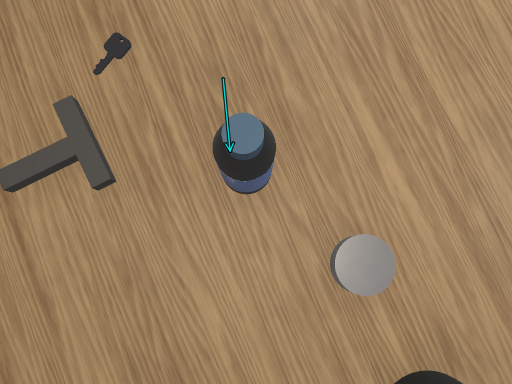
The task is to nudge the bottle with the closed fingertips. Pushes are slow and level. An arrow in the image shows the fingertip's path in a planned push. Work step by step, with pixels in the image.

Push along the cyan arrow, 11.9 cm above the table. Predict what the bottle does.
Center of mass: [245, 156]
Path: [223, 78] to [230, 151]
The push is 11.9 cm up, and the edge of the base is 2.4 cm past the center of mass.
Tipping takes table friction over about 0.2, and most tables have more.
Answer: It starts to tip over.
